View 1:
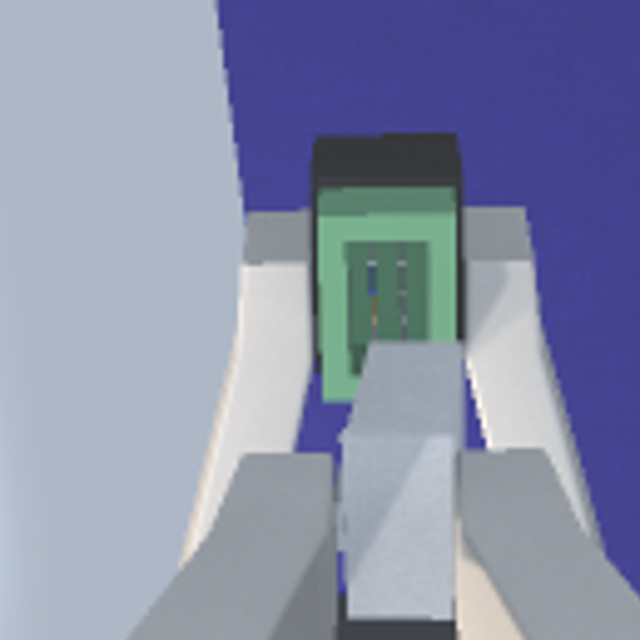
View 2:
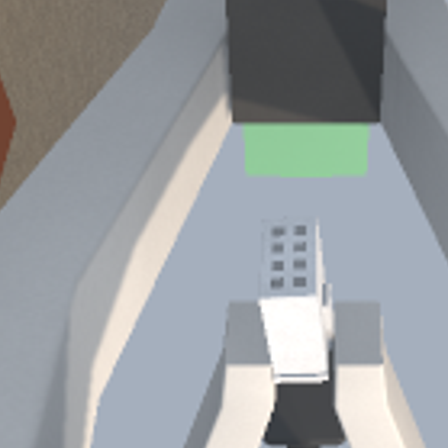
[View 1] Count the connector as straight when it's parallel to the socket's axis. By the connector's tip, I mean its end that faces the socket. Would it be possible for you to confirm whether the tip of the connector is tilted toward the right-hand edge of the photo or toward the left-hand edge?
It is tilted toward the right-hand edge.
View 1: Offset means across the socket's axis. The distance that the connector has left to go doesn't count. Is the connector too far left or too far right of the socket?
right
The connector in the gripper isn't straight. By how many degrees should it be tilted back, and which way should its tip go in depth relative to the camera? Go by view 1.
2°, tip toward the camera
